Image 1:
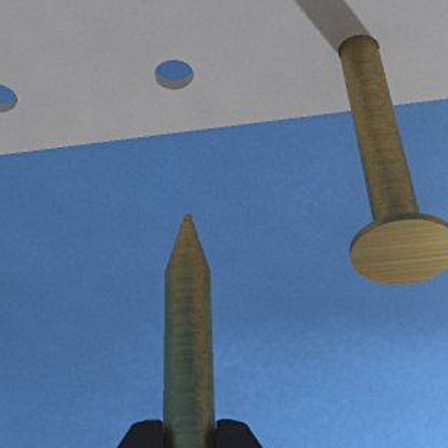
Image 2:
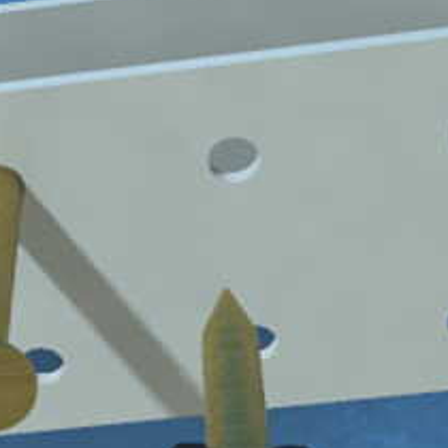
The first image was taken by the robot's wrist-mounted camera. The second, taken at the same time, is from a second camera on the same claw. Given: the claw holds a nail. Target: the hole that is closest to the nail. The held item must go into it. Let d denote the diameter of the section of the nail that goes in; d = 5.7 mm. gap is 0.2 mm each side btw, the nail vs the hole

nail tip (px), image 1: (187, 215)
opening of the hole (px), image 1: (173, 75)
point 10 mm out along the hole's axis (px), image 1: (173, 122)
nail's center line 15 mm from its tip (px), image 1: (188, 321)
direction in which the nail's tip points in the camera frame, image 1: [0.00, -0.71, 0.71]
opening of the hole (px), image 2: (233, 159)
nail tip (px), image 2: (226, 291)
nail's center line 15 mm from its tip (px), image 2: (232, 378)
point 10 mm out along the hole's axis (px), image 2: (237, 209)
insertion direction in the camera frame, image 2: [0.01, -0.70, 0.71]
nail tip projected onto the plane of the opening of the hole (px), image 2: (217, 154)
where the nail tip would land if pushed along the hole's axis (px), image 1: (186, 78)
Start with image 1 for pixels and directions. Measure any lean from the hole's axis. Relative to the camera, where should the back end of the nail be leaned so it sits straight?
Toward the camera
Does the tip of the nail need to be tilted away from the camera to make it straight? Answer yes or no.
yes
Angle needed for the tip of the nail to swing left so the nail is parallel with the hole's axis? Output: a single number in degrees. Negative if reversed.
-0.1
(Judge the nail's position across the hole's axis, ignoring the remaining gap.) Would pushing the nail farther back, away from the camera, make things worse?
Yes
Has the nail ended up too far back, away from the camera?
Yes
